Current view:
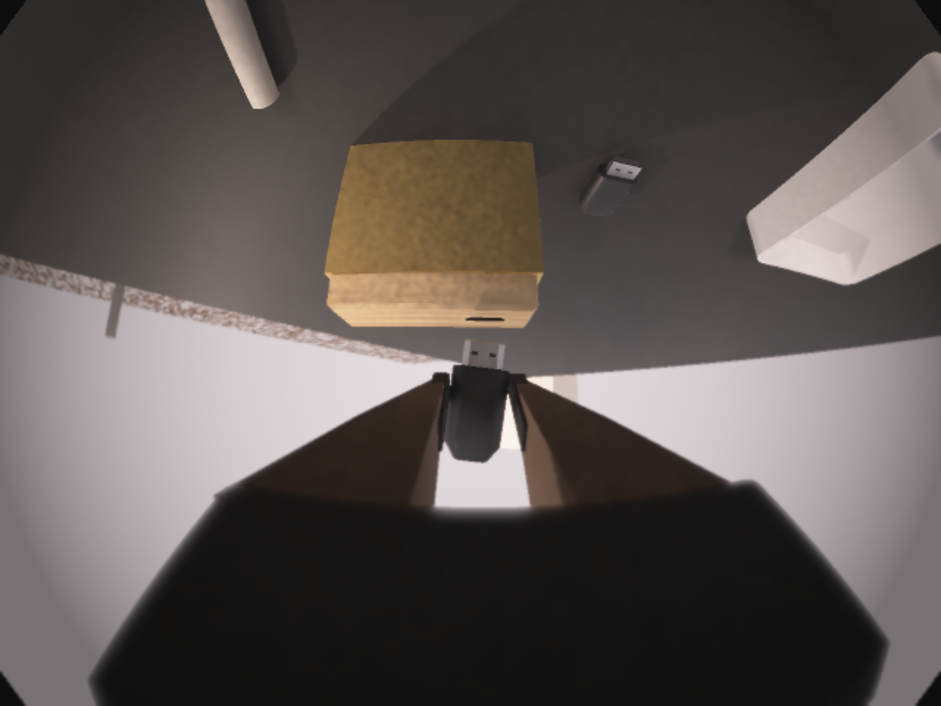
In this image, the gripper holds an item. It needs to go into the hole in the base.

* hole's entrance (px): x=485, y=319
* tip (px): x=485, y=342
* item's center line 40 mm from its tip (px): x=470, y=454
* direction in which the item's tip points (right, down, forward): [0.12, -0.99, 0.01]
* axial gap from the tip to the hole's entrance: 9.6 mm
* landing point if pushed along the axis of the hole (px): x=485, y=315
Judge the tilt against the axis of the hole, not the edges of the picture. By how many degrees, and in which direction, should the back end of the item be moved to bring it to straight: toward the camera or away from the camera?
9.3°, toward the camera
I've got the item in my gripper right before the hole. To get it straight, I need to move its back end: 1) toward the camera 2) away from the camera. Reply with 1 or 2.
1
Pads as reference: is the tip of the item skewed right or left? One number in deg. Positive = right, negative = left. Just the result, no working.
6.3
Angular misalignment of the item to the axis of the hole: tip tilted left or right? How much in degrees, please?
right, 6.8°
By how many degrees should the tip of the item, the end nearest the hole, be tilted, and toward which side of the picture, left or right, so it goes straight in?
6.8° to the left
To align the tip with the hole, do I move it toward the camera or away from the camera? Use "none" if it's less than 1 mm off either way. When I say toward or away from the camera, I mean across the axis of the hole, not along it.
away
